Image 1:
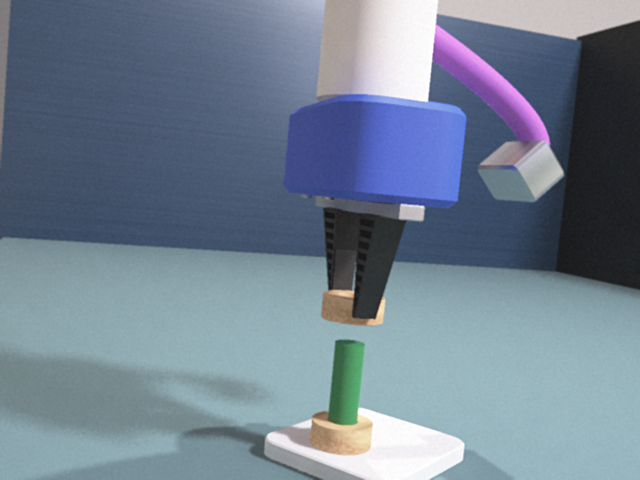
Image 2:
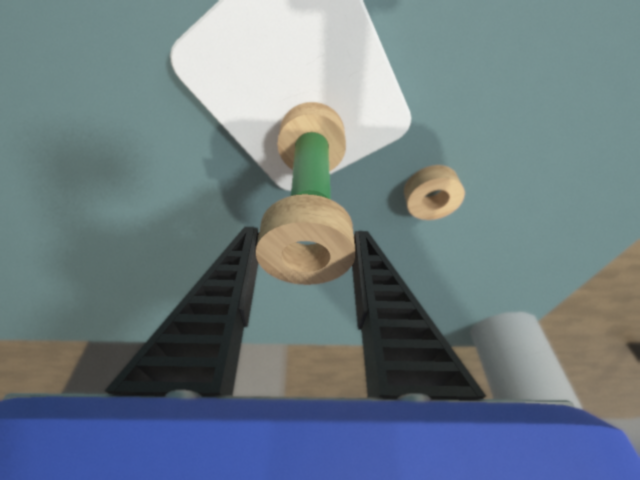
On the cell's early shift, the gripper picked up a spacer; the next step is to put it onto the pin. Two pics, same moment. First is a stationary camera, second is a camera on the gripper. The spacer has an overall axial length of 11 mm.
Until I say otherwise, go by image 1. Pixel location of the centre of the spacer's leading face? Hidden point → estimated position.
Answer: (351, 319)
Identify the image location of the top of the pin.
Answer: (350, 342)
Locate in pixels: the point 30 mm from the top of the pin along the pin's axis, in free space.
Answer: (356, 279)
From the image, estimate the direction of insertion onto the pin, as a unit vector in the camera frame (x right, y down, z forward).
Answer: [-0.09, 0.99, 0.07]
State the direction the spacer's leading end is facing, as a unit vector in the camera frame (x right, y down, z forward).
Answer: [-0.09, 0.99, 0.07]
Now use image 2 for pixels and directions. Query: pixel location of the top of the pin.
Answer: (310, 206)
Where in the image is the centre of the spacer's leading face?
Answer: (306, 229)
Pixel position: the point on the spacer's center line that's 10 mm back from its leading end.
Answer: (305, 253)
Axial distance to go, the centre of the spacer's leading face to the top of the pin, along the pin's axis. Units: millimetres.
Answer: 11 mm
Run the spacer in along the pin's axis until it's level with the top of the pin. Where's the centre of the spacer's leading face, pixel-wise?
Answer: (307, 206)
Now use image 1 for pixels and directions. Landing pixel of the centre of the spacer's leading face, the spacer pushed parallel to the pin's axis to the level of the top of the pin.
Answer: (349, 342)
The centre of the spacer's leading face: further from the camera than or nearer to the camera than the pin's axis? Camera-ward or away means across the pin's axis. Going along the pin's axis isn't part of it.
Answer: further
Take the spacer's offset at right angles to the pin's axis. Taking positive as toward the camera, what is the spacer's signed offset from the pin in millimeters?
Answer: -1 mm
